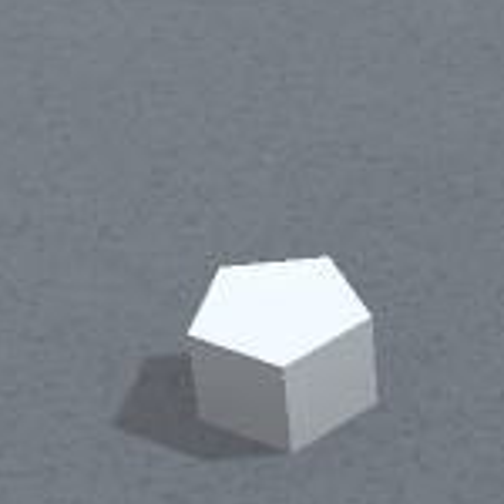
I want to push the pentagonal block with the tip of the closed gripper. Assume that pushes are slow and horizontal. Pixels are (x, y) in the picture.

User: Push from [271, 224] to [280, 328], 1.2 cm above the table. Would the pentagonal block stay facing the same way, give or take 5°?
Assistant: Yes
